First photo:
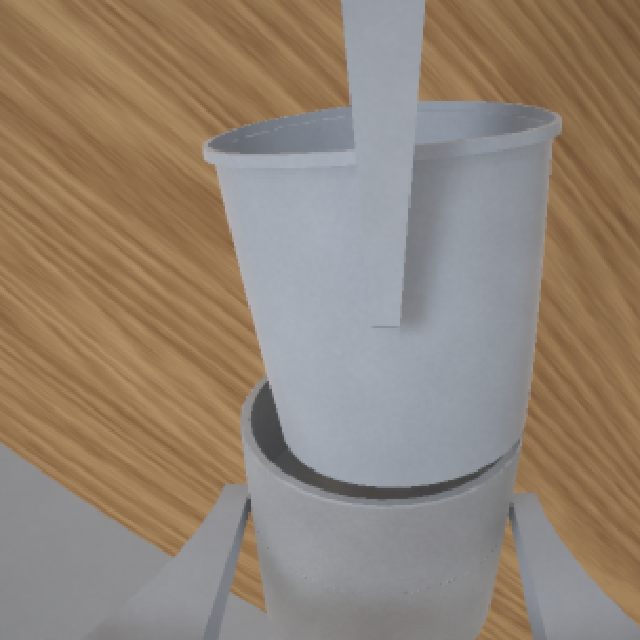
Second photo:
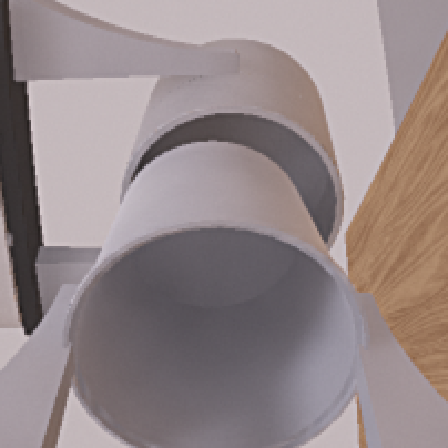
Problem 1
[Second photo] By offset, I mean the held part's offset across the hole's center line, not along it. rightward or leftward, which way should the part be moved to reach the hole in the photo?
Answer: rightward
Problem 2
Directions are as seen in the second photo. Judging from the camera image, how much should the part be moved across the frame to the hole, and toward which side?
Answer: 5.0 mm toward the right
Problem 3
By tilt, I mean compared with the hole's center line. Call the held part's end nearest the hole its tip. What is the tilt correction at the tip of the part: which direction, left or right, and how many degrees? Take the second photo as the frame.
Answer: Right, 3°
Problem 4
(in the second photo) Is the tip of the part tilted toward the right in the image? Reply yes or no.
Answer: no
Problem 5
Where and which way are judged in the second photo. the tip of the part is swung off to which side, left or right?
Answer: left
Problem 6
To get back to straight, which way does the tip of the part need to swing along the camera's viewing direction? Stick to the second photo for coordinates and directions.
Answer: Toward the camera
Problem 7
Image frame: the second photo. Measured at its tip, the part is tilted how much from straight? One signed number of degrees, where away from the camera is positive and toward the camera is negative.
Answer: +6°
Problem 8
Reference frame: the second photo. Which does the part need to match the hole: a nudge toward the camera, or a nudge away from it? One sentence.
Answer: It needs a nudge toward the camera.
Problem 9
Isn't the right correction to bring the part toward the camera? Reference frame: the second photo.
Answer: Yes
